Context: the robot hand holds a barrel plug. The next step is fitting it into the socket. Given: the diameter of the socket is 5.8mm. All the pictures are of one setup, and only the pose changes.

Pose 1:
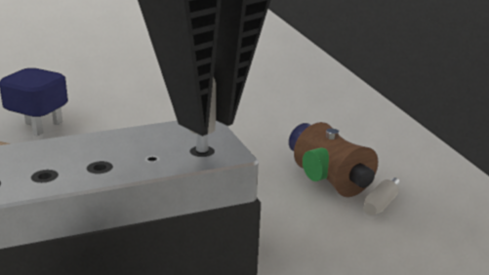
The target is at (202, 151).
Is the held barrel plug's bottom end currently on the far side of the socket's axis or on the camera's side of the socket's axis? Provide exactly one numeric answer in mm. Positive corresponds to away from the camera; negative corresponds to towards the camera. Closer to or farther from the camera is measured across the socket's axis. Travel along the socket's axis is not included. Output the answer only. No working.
0.0

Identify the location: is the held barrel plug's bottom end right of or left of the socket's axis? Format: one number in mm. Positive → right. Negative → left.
0.0

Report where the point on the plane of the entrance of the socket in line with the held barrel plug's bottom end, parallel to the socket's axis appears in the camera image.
(202, 151)

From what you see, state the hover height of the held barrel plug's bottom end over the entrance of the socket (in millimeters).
0.2 mm

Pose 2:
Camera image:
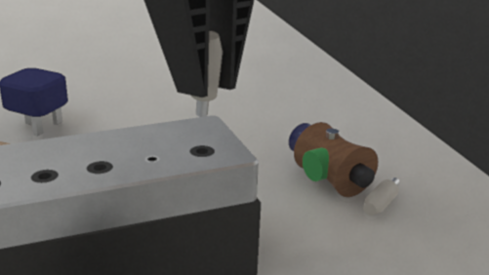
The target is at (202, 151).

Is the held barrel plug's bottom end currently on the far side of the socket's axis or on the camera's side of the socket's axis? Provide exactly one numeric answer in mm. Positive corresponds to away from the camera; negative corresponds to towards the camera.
1.4

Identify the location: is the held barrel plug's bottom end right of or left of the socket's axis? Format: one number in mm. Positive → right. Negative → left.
-0.3

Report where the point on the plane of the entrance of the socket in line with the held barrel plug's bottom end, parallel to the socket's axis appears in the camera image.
(201, 149)

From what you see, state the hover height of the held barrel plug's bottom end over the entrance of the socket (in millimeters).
17.4 mm

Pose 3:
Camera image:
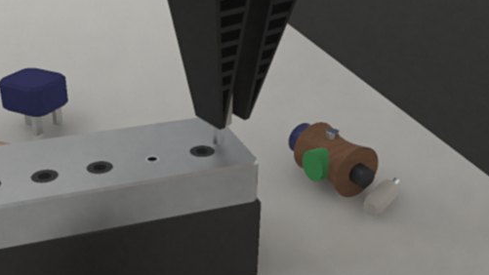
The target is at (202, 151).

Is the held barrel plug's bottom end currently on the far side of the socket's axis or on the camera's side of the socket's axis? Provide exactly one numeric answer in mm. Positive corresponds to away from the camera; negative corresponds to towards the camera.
5.1

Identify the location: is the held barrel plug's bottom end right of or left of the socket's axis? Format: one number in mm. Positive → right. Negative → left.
7.3

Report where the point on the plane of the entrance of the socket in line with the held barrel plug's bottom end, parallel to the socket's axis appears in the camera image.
(218, 146)

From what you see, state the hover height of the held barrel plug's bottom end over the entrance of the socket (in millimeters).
1.3 mm

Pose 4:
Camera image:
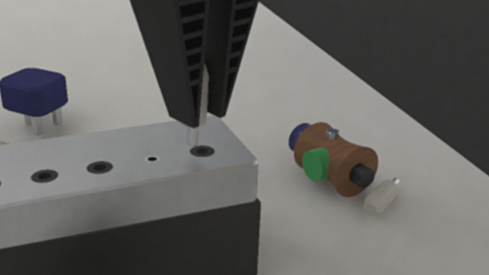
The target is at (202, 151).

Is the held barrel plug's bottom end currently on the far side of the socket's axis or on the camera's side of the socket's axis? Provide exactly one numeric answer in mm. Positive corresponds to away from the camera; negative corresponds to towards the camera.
-4.0

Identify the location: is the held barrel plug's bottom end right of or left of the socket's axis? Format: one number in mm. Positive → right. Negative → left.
-4.5

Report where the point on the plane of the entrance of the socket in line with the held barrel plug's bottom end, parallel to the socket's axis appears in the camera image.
(192, 155)

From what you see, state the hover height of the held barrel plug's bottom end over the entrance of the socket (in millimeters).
5.4 mm

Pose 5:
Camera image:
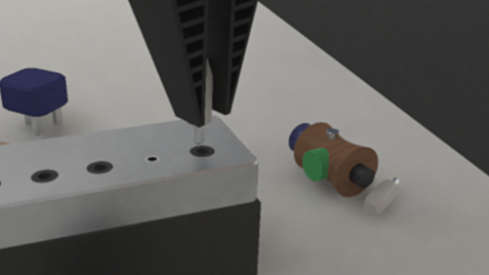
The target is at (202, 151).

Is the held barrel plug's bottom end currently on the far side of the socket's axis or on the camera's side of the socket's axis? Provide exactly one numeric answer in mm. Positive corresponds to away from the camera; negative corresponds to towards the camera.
1.7

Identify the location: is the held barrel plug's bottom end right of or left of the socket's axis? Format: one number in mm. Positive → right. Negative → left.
-1.6

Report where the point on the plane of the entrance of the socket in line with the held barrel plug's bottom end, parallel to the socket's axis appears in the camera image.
(198, 149)

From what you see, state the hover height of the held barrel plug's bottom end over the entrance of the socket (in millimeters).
3.7 mm

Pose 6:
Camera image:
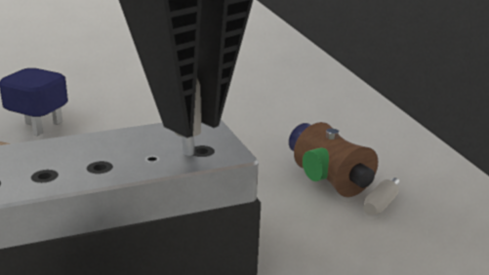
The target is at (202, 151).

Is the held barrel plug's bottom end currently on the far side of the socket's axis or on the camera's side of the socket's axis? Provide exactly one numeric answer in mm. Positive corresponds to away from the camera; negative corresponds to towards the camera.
-3.6

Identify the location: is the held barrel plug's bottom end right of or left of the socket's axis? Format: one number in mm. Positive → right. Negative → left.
-6.0

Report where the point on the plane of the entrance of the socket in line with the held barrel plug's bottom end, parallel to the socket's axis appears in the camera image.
(188, 155)

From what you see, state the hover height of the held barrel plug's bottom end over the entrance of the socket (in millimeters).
0.3 mm

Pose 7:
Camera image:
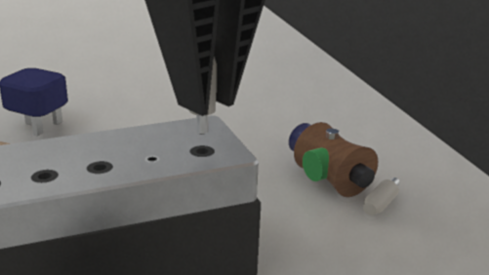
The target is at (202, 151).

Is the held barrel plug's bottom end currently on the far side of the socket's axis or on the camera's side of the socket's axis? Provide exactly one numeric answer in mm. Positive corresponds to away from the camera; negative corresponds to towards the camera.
0.0

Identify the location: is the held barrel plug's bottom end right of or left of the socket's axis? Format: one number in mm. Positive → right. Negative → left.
0.0

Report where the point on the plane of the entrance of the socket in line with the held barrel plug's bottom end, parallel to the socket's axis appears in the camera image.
(202, 151)

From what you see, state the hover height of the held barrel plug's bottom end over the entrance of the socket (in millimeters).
9.3 mm

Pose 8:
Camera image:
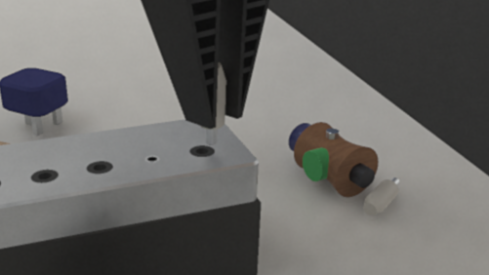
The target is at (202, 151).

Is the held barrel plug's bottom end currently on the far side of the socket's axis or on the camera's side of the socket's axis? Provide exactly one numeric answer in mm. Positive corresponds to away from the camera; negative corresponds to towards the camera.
0.3

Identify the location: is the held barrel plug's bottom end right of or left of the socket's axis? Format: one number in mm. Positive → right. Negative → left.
4.0

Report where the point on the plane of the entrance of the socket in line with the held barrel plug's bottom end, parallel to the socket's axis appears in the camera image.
(211, 151)

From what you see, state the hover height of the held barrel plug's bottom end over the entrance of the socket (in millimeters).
4.0 mm
